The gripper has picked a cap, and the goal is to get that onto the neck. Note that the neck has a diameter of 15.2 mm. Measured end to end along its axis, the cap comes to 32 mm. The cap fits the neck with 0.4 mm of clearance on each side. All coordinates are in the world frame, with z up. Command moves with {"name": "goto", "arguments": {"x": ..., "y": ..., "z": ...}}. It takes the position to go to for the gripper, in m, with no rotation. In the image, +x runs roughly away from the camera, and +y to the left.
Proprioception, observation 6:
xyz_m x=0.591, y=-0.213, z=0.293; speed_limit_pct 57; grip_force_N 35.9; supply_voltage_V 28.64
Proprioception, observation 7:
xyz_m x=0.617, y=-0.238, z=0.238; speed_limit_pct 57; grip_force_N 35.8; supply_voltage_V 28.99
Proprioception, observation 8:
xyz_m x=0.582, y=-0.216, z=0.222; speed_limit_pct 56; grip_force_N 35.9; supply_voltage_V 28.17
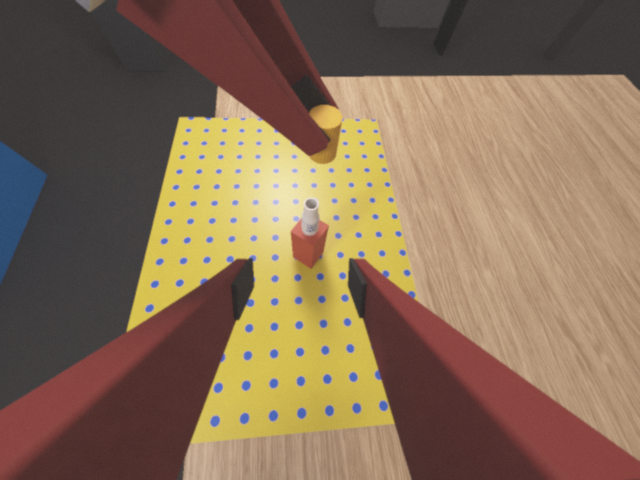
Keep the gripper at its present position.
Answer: {"name": "goto", "arguments": {"x": 0.582, "y": -0.216, "z": 0.222}}
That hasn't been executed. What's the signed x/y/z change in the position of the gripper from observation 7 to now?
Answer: x=-0.035, y=0.022, z=-0.016
